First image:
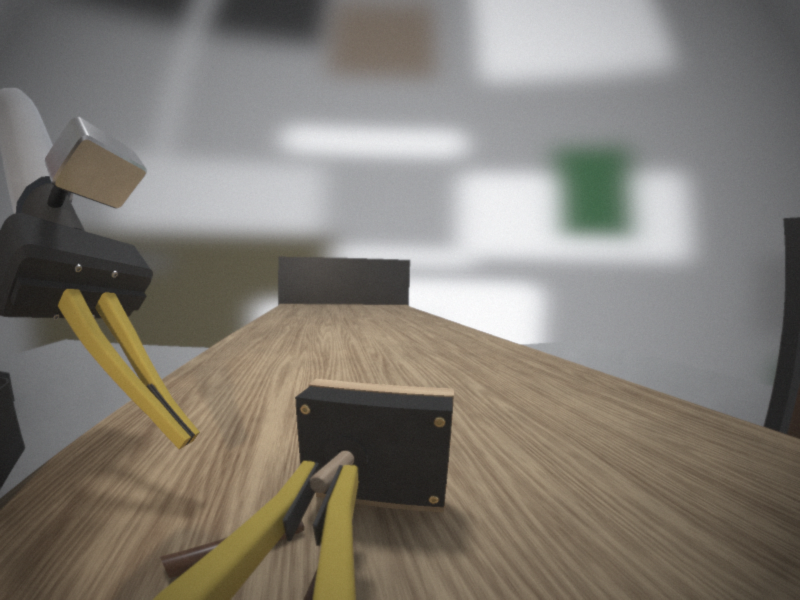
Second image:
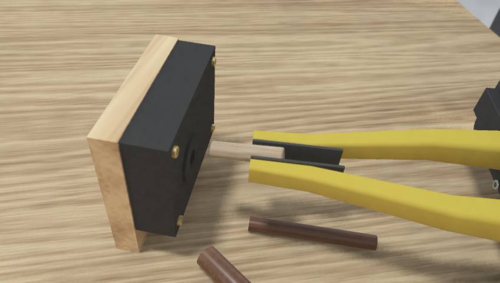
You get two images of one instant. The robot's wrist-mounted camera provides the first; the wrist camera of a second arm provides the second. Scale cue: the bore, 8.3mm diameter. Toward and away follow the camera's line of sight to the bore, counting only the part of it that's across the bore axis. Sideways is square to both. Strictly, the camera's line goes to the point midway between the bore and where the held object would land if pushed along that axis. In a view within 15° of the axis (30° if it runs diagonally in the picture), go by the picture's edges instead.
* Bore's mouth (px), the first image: (344, 456)
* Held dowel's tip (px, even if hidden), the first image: (346, 458)
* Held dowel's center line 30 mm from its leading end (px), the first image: (320, 483)
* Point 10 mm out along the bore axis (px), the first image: (338, 466)
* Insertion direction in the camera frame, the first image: [0.14, -0.06, 0.99]
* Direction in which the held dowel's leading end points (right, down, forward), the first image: [0.19, 0.10, 0.98]
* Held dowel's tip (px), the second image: (211, 149)
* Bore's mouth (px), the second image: (192, 158)
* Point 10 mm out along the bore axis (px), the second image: (214, 161)
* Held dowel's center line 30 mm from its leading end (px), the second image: (278, 155)
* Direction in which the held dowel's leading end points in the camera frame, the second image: [-0.97, -0.09, 0.23]
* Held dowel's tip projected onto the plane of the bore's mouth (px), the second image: (194, 146)
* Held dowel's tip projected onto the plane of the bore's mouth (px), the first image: (351, 450)

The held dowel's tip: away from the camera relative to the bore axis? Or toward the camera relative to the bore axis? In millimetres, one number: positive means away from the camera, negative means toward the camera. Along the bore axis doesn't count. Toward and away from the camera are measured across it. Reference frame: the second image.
-0.6

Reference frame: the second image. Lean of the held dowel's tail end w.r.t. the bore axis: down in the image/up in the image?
Up

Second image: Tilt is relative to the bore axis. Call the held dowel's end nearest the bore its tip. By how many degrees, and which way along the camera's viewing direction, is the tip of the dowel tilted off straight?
9.1° away from the camera

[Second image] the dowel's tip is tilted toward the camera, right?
no

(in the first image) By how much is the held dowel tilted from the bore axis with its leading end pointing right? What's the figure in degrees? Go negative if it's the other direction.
7.3

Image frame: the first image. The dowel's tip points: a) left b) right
b
